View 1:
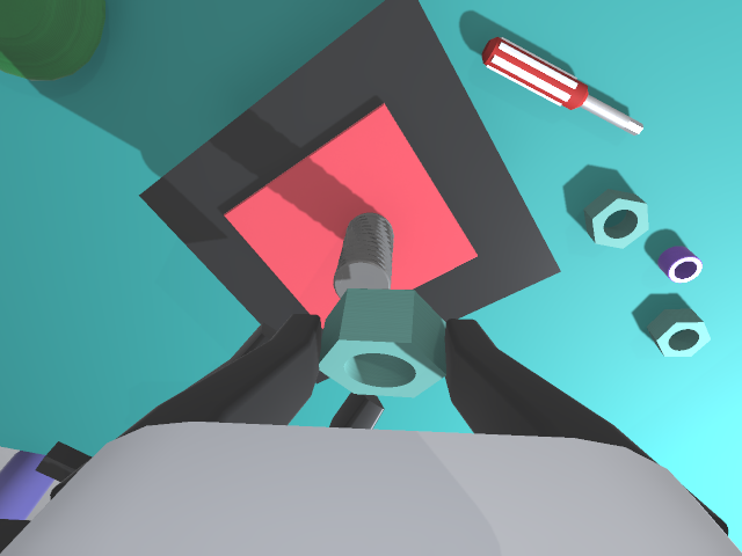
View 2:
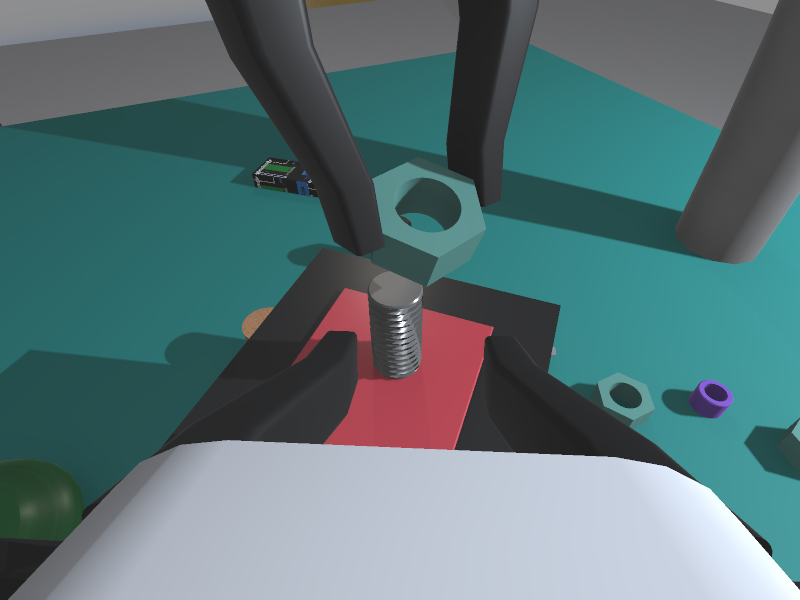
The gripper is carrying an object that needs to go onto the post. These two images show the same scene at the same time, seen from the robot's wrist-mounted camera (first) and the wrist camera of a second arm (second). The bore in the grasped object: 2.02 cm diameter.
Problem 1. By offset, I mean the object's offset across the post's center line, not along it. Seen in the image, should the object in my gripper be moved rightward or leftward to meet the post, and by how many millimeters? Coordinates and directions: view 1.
Leftward, 8.7 mm
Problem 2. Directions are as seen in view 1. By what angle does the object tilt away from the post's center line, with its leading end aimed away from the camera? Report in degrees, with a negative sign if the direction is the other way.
-20
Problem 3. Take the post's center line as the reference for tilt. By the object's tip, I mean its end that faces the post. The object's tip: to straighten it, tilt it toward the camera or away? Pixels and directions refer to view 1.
Away, by 20°.
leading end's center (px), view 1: (385, 320)
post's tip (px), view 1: (361, 285)
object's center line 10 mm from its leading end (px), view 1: (382, 349)
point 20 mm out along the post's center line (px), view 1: (355, 321)
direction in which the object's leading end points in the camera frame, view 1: [0.12, -0.78, 0.61]
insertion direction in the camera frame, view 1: [0.09, -0.53, 0.85]
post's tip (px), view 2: (395, 287)
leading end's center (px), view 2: (417, 237)
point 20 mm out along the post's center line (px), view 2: (393, 241)
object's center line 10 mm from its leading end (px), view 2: (423, 218)
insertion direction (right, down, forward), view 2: [0.01, 0.71, 0.70]
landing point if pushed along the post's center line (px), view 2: (416, 279)
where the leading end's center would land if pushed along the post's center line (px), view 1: (387, 288)
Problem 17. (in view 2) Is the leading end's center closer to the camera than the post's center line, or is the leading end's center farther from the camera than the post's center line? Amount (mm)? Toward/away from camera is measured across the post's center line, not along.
4.4 mm farther
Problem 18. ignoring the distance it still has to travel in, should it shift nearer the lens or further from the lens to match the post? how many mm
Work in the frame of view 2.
nearer the lens, 4.4 mm
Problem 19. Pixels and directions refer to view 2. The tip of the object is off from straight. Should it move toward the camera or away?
toward
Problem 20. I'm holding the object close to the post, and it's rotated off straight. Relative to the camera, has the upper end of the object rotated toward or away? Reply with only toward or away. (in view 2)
toward
